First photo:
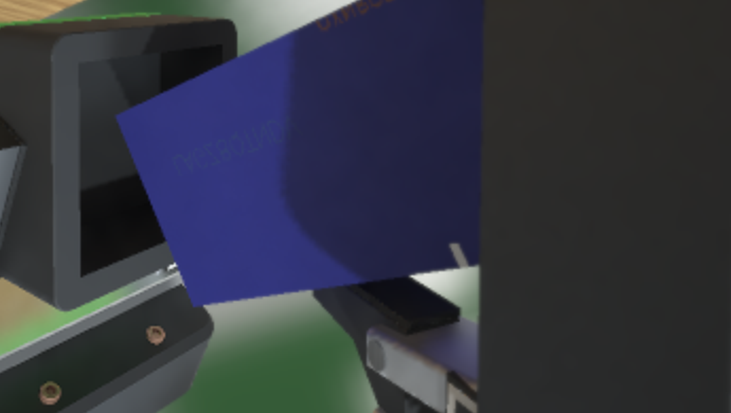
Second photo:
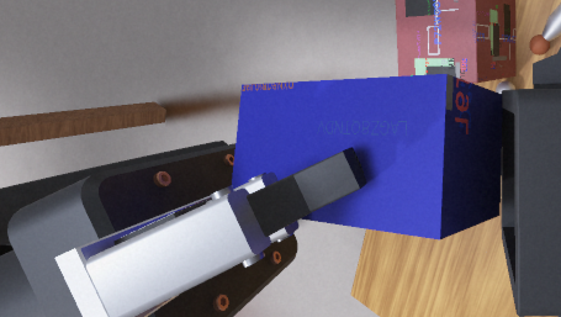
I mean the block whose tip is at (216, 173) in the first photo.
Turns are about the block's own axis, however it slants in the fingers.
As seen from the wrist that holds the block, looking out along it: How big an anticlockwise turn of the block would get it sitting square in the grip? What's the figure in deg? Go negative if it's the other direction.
-8
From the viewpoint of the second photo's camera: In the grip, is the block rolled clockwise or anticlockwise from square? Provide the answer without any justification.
clockwise
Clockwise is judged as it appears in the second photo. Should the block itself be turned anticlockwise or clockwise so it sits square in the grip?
anticlockwise
